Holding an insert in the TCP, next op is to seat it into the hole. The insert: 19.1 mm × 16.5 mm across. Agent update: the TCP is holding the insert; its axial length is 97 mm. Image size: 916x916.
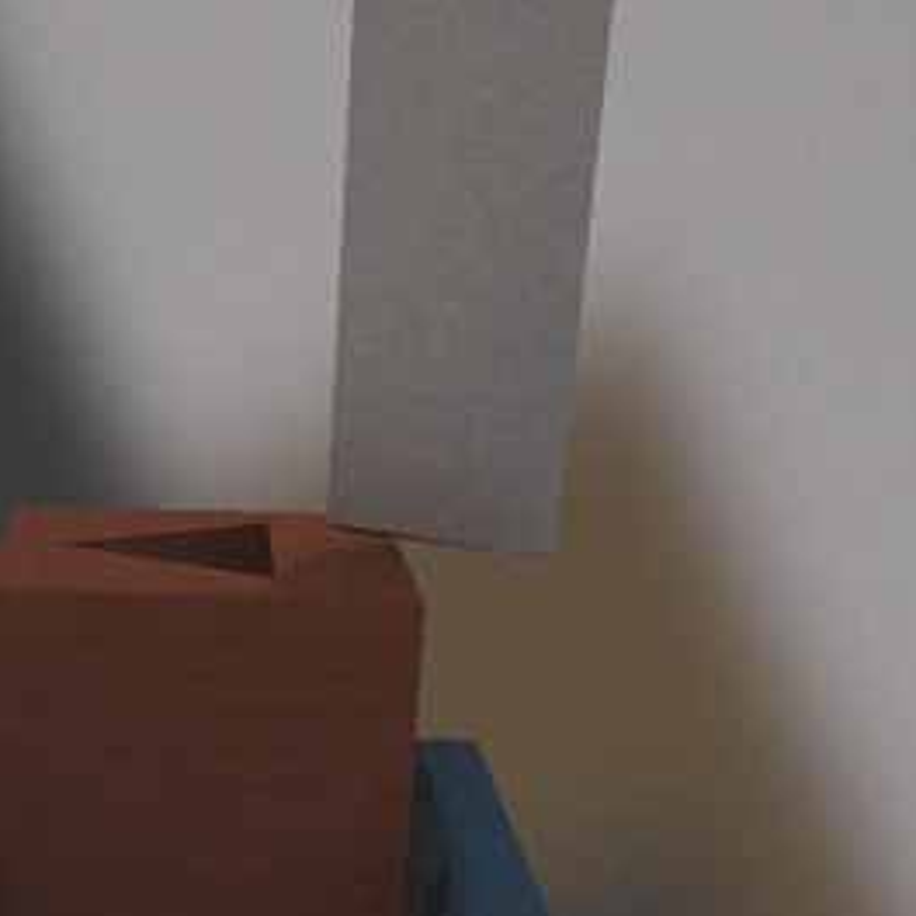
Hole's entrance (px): [200, 546]
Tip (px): [460, 533]
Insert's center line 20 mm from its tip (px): [481, 278]
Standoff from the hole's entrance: 1.3 mm
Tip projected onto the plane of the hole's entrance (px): [459, 549]
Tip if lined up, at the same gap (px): [200, 530]
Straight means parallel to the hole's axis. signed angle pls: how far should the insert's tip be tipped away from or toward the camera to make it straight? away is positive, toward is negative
-2°
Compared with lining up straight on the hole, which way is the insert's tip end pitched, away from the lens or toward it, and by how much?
Away from the lens, 2°
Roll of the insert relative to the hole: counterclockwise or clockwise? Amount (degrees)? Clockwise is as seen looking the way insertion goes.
3 degrees counterclockwise
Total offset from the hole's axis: 21.3 mm
